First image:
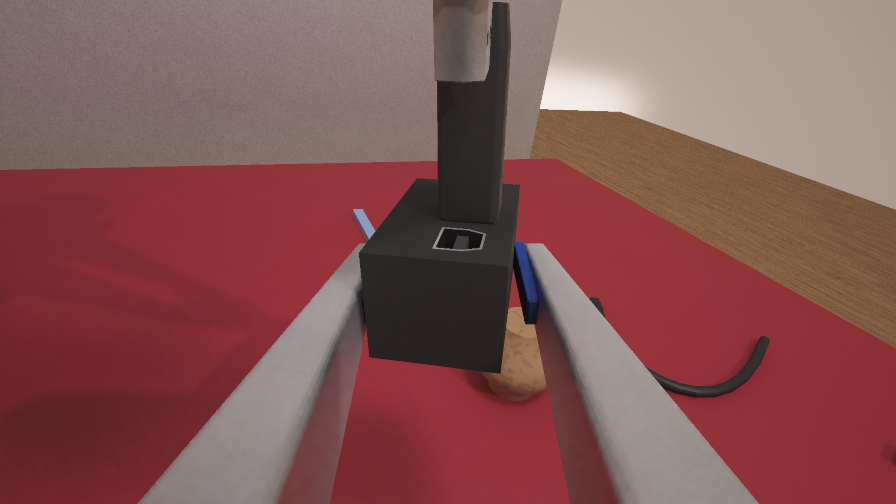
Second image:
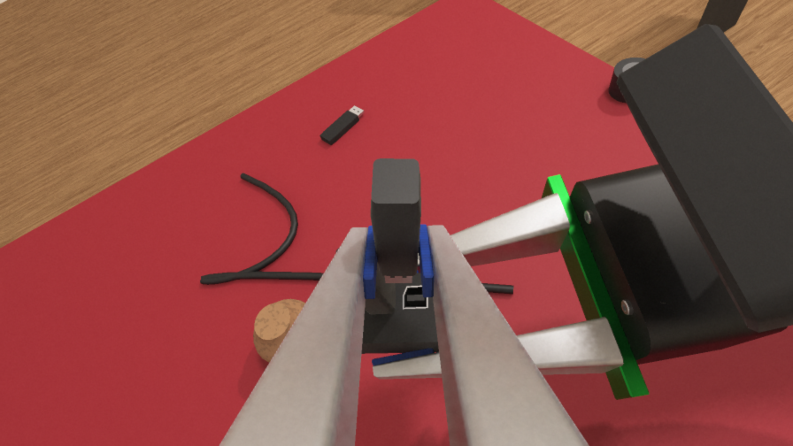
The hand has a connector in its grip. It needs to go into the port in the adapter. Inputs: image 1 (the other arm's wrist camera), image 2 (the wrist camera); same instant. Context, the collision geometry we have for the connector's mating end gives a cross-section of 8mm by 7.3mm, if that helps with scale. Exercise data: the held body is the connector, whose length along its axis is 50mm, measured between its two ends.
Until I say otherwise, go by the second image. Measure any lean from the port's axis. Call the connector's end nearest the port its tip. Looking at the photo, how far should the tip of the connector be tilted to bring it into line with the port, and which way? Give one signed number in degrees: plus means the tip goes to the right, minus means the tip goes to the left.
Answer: 12°
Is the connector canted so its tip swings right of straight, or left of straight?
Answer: Left
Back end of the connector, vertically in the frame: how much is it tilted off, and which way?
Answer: 2°, up
